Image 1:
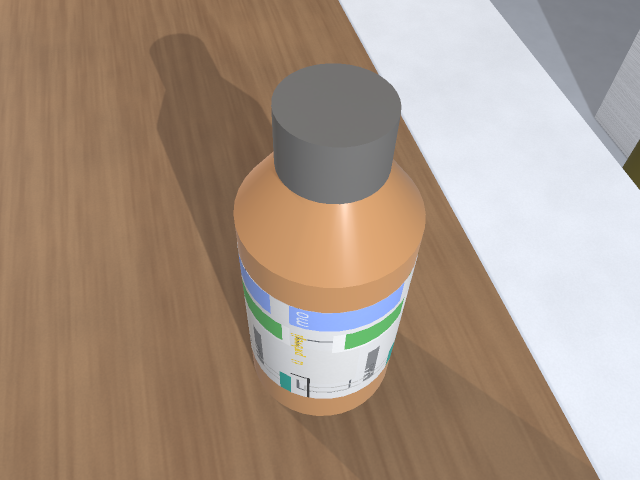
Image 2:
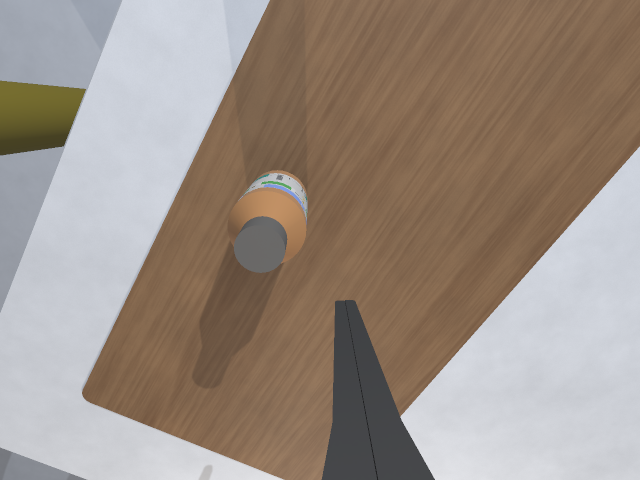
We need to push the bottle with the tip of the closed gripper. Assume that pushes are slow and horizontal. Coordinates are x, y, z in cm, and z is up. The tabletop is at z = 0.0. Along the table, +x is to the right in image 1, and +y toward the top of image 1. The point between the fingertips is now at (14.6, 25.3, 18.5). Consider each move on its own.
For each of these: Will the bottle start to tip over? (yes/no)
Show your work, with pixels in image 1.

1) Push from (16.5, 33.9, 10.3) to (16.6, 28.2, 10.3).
Center of mass: (325, 275)
Path: (316, 16) to (320, 155)
The push is 10.3 cm up, and the edge of the base is 2.5 cm past the center of mass.
Tipping takes table friction over about 0.2, and most tables have more.
Answer: yes

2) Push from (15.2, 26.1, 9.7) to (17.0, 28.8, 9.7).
Center of mass: (325, 275)
Path: (251, 244) to (338, 154)
The push is 9.7 cm up, and the edge of the base is 2.5 cm past the center of mass.
Tipping takes table friction over about 0.3, and most tables have more.
Answer: yes
